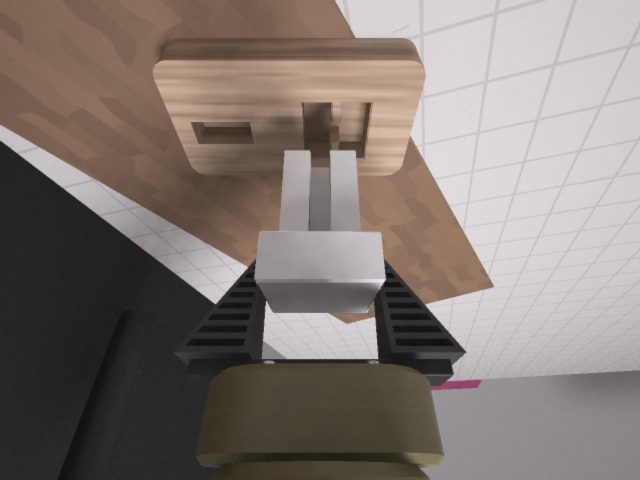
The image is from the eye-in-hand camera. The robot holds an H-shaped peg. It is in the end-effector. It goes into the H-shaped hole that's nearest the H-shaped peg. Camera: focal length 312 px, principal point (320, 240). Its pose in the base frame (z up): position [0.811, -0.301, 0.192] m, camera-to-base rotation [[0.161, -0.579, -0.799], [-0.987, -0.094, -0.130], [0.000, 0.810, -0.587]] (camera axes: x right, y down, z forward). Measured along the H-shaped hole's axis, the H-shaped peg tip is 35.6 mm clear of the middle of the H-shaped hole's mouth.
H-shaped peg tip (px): (320, 173)
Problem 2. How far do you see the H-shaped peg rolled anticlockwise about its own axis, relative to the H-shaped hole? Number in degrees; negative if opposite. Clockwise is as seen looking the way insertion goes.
0
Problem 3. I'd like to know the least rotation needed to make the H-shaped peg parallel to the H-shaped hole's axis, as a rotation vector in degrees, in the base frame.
[-1, 9, 0]
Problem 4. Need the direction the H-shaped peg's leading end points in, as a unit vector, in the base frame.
[0.15, 0.02, -0.99]
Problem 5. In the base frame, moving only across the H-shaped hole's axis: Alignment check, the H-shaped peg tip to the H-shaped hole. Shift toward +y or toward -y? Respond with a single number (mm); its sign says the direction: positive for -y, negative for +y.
+9.2
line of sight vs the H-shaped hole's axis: 35 deg
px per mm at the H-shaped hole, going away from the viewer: 1.4
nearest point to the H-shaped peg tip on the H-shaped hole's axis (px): (337, 173)
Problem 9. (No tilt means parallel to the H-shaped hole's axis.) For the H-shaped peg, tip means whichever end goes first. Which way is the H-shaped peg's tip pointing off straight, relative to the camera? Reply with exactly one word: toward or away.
toward
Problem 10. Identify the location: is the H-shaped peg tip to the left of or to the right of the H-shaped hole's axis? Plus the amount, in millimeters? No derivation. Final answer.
9.3 mm left
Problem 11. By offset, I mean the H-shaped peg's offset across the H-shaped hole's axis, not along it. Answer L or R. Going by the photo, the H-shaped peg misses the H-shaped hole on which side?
L
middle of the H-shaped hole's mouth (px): (335, 133)
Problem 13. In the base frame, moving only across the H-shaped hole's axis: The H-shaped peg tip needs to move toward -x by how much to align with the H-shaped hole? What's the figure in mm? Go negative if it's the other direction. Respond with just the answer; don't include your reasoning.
-1.7
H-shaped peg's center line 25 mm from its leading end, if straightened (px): (320, 207)
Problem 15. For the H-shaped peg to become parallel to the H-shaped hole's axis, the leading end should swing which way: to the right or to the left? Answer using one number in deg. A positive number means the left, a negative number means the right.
0
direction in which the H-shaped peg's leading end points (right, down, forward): [0.00, -0.89, 0.45]
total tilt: 9 deg
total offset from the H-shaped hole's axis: 9.3 mm
